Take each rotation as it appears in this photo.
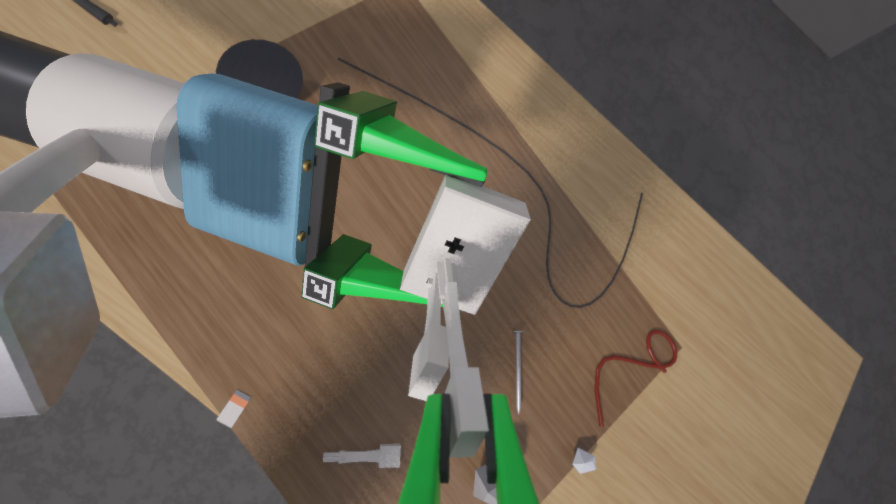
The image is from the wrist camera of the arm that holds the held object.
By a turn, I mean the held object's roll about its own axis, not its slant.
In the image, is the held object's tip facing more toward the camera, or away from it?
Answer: away
